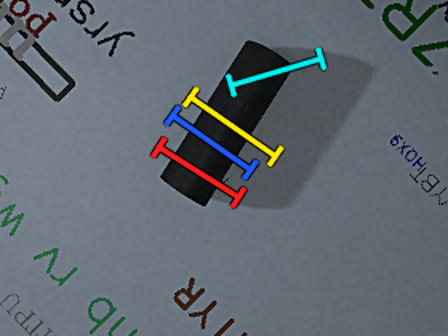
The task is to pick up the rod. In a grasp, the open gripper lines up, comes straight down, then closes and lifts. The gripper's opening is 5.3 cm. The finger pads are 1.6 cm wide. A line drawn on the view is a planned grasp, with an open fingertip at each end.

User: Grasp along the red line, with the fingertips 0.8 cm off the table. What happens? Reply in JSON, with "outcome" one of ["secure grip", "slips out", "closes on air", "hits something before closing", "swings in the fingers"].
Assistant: {"outcome": "secure grip"}
